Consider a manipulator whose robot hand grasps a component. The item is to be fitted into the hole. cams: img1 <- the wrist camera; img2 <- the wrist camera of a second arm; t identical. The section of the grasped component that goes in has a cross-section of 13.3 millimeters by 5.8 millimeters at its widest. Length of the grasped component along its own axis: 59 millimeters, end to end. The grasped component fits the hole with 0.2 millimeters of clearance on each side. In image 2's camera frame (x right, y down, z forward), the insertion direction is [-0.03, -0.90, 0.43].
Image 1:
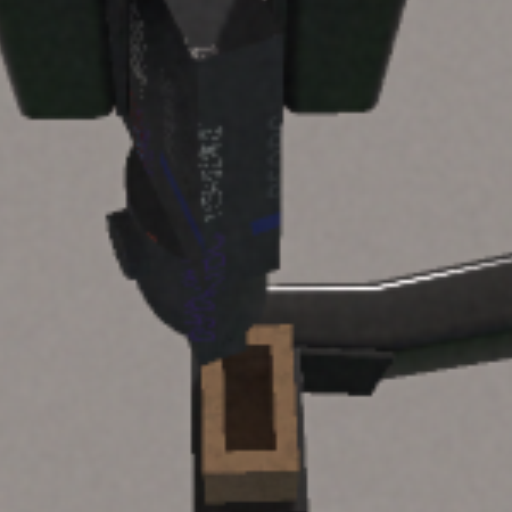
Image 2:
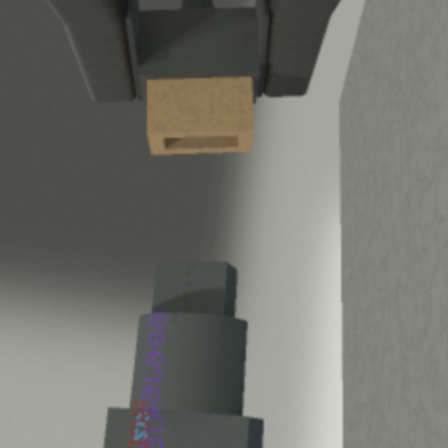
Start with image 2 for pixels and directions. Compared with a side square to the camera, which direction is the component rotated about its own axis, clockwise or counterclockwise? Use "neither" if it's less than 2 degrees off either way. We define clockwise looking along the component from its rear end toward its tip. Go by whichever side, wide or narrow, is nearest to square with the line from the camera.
Counterclockwise
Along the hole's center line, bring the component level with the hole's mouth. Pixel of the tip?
(194, 152)
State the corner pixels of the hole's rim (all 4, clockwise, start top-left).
(162, 137), (239, 135), (238, 147), (164, 149)
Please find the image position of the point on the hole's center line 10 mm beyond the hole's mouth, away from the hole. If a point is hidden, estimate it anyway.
(202, 196)
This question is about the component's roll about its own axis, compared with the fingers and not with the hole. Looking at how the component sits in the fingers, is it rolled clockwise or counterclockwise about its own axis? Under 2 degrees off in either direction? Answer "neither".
Counterclockwise
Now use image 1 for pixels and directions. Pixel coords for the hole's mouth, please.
(248, 396)
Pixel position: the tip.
(201, 313)
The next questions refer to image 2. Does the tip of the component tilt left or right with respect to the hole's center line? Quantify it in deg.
Right, 6 degrees
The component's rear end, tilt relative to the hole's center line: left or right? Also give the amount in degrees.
Left, 6 degrees
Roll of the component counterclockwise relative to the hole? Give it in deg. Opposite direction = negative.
21
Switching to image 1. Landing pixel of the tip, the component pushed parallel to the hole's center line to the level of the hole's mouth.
(203, 388)
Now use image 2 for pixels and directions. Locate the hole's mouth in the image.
(201, 142)
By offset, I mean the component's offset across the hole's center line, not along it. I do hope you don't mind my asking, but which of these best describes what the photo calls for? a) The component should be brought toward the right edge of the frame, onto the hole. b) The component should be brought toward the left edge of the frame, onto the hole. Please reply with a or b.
a
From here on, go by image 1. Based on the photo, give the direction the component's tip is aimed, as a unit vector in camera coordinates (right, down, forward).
[0.00, 0.67, 0.74]
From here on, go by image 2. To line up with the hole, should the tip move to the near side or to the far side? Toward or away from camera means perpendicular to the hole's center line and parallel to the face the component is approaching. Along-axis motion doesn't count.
Near side
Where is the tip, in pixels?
(197, 264)
